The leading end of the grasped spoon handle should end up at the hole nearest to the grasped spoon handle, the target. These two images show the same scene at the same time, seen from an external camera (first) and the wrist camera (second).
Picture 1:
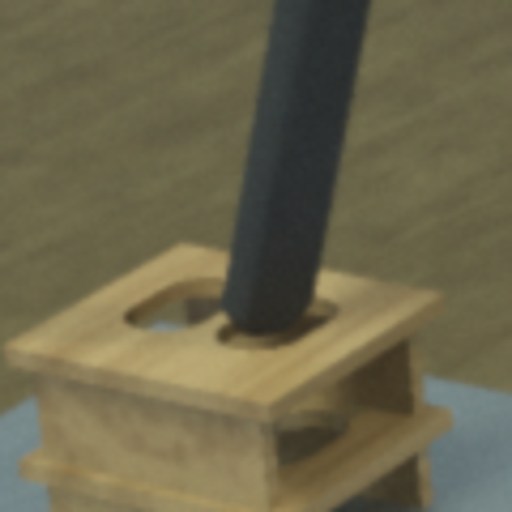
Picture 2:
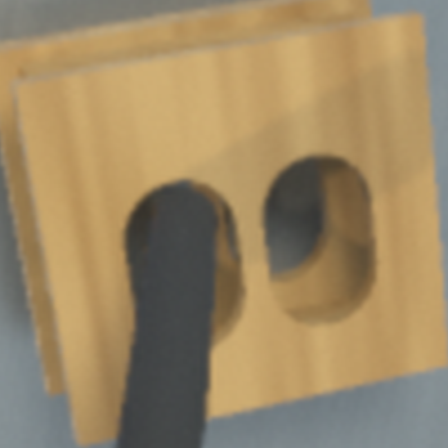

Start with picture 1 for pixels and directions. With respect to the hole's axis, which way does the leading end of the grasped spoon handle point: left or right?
Left

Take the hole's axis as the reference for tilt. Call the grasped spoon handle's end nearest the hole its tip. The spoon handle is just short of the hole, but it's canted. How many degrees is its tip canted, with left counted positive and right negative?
+13°

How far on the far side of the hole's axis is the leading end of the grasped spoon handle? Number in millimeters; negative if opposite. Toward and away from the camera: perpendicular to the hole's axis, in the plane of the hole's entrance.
-3.2

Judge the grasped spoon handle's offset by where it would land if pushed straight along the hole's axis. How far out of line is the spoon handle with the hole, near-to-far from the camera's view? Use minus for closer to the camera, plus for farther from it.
-3.2 mm

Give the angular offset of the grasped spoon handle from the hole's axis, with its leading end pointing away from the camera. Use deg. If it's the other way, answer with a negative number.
10

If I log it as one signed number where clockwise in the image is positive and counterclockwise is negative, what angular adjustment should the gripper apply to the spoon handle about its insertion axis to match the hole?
-18°

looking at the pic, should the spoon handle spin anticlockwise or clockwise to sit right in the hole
anticlockwise

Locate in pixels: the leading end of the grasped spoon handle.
(263, 325)

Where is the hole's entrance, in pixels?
(277, 322)

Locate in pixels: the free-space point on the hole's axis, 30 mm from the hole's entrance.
(259, 137)

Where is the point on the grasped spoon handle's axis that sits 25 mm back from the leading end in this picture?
(289, 183)

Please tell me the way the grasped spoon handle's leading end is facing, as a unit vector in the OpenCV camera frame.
[-0.08, 0.83, 0.55]

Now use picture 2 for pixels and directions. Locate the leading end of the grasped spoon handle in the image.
(181, 240)

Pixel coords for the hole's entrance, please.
(185, 268)

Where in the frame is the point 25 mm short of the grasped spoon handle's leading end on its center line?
(173, 312)

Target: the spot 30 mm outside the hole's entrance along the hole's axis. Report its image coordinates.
(255, 344)

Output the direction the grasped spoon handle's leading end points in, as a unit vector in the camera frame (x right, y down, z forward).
[-0.05, -0.50, 0.87]

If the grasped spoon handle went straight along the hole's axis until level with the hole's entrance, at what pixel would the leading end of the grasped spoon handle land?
(179, 238)

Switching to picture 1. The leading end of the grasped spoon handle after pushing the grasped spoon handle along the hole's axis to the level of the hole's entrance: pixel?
(263, 332)
